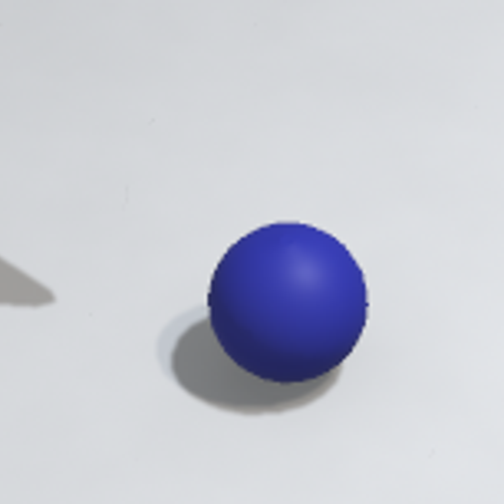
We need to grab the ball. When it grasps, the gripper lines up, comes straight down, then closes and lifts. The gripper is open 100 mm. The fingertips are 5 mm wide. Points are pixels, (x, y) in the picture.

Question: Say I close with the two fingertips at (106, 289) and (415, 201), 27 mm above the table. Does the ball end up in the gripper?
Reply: No.
